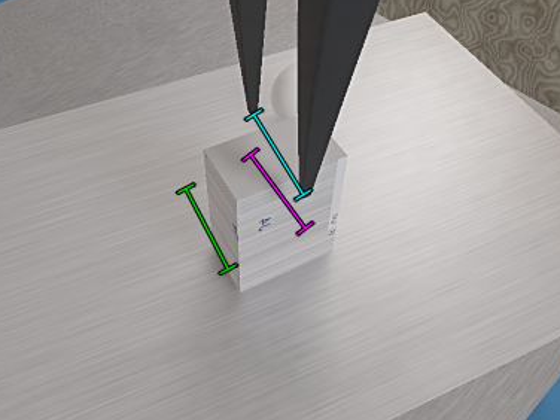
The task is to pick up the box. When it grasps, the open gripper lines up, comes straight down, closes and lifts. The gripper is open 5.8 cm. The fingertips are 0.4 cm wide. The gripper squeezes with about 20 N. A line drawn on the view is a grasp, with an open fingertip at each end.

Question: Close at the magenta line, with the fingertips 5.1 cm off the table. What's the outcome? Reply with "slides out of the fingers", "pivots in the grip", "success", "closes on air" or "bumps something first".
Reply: success
